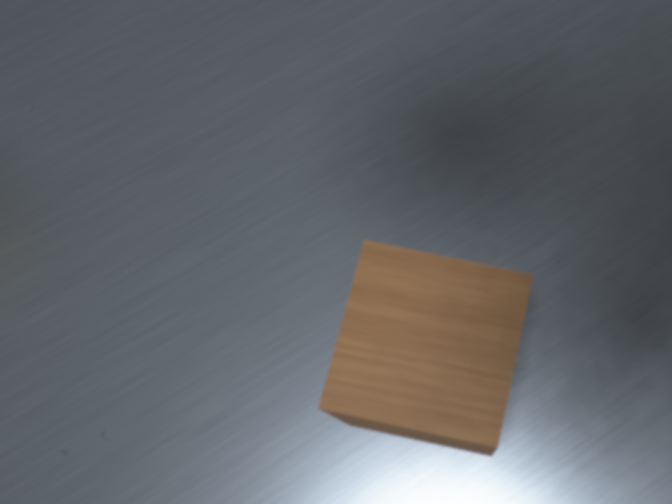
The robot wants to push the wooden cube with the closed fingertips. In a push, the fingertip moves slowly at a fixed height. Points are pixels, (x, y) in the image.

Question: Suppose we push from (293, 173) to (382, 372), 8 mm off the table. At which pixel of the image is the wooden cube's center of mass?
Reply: (432, 356)

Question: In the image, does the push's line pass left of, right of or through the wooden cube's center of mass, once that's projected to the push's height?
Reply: Left of it

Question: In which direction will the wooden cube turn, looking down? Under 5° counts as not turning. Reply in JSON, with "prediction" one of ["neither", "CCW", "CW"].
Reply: {"prediction": "CCW"}
